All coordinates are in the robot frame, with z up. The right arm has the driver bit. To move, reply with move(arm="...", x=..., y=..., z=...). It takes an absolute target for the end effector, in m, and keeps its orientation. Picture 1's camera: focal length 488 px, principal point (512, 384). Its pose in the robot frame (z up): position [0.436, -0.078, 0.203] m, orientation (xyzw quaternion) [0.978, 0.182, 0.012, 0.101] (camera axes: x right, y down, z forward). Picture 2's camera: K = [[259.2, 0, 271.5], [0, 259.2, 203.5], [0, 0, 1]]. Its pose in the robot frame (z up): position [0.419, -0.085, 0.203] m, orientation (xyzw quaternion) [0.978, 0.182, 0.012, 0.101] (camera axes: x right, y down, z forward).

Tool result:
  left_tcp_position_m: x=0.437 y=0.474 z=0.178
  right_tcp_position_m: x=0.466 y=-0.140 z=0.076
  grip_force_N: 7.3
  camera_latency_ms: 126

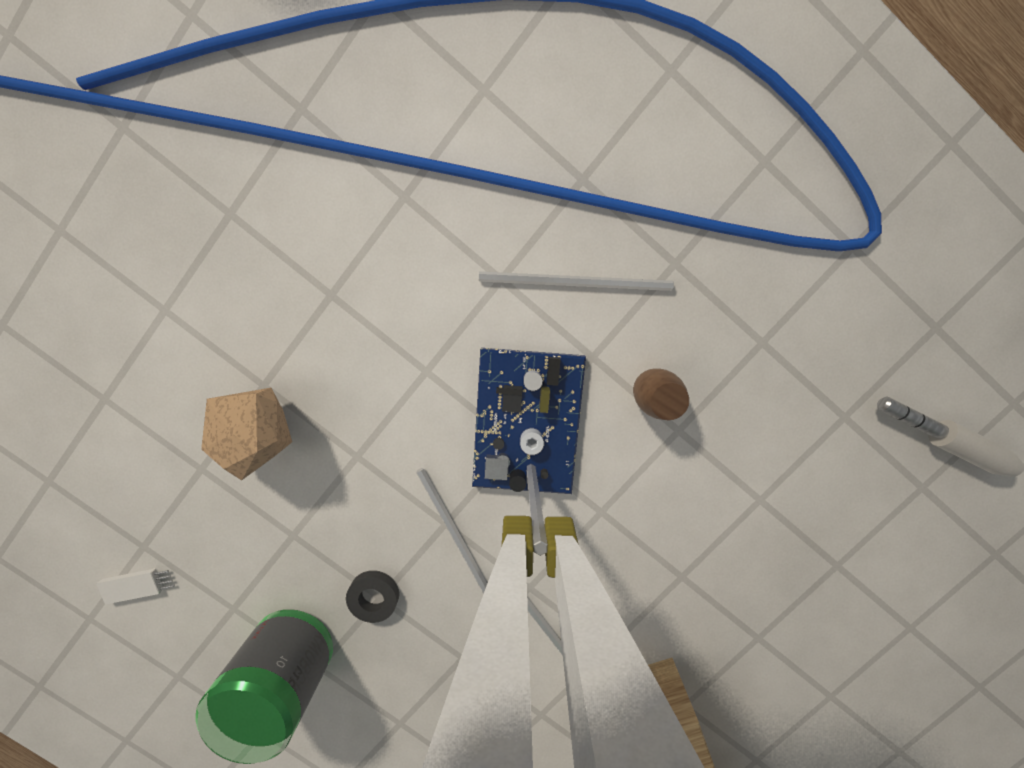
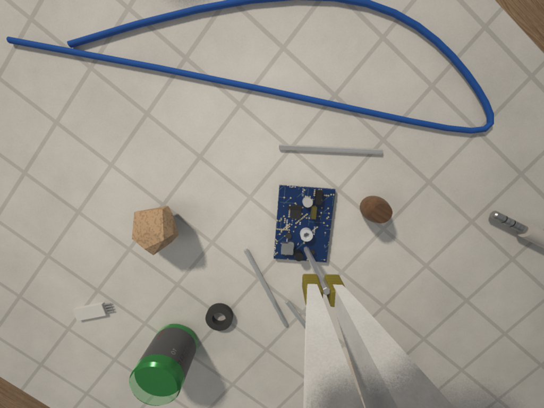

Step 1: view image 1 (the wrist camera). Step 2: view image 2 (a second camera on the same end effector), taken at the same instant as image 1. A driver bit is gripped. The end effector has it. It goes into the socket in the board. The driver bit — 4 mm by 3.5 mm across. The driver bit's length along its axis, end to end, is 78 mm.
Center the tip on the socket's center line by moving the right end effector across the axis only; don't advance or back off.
move(arm="right", x=0.463, y=-0.130, z=0.076)
